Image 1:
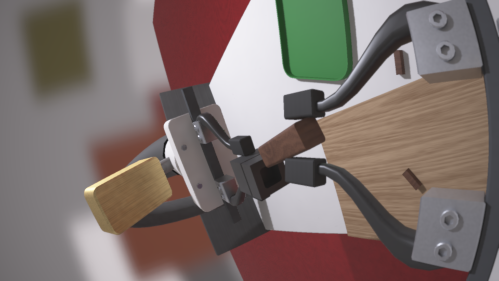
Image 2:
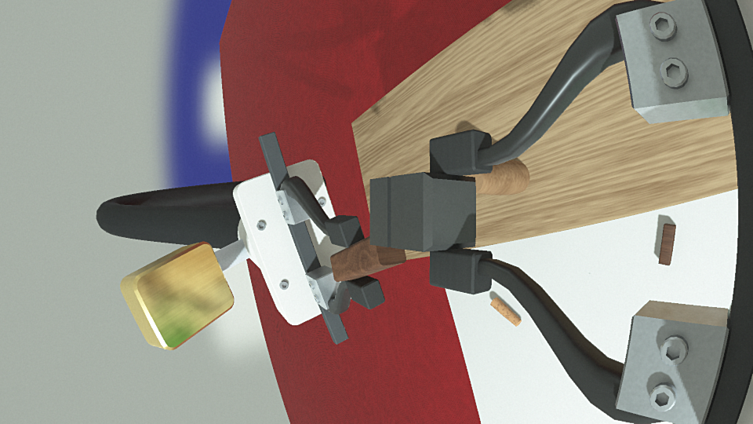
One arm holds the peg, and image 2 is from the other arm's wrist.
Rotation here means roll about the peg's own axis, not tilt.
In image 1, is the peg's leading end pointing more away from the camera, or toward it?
away

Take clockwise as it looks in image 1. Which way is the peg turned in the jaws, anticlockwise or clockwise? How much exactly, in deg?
19 deg anticlockwise
